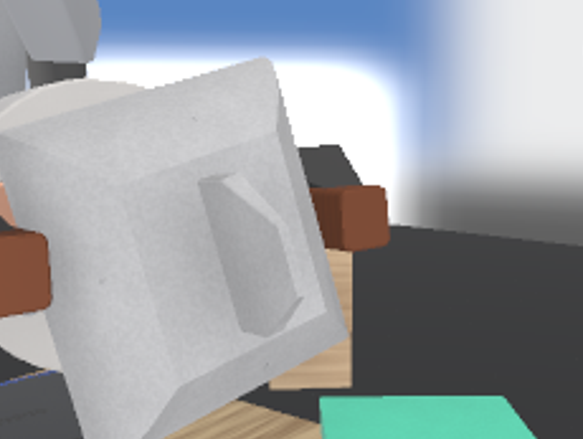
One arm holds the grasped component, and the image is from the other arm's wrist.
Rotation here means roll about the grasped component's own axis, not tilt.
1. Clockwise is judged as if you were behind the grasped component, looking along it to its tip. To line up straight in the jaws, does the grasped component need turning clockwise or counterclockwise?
counterclockwise
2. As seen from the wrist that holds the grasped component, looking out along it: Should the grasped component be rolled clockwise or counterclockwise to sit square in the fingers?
counterclockwise
